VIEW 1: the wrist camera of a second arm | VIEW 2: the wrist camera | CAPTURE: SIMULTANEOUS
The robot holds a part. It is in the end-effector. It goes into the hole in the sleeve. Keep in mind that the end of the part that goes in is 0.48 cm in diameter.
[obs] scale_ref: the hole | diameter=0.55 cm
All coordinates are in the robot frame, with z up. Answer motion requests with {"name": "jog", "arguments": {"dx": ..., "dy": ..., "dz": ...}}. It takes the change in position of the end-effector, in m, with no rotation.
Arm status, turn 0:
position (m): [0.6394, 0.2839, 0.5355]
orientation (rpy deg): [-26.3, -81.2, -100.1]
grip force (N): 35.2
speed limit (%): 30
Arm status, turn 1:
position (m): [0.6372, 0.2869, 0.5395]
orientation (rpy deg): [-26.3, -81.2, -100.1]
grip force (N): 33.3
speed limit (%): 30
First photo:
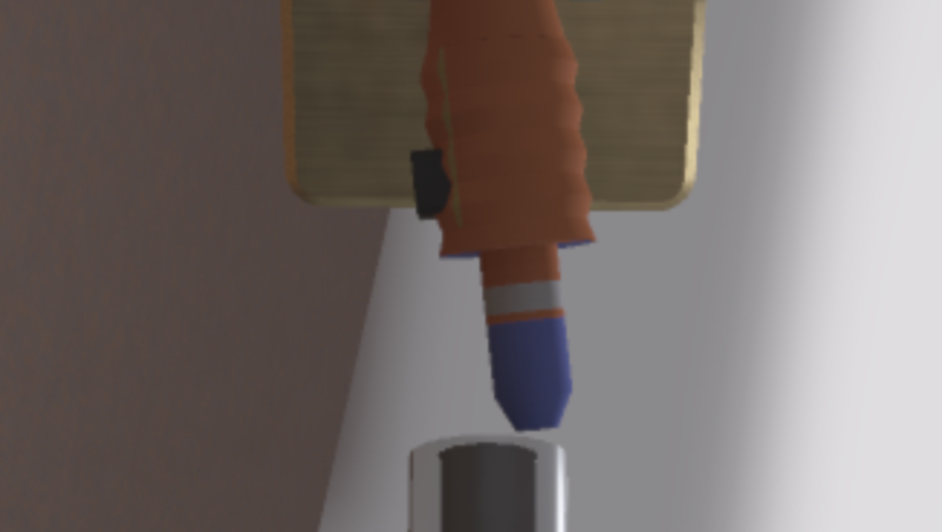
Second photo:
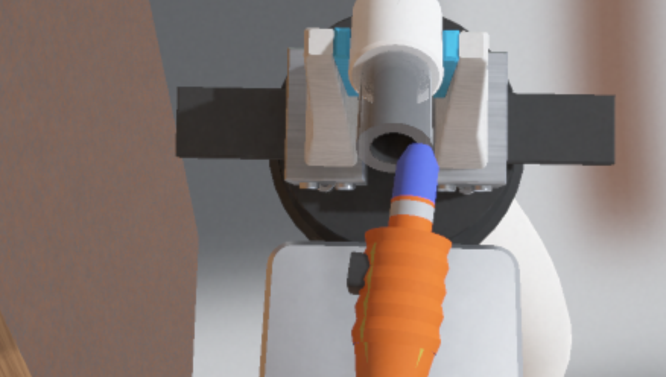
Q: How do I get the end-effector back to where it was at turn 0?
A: {"name": "jog", "arguments": {"dx": 0.0022, "dy": -0.0030, "dz": -0.0040}}
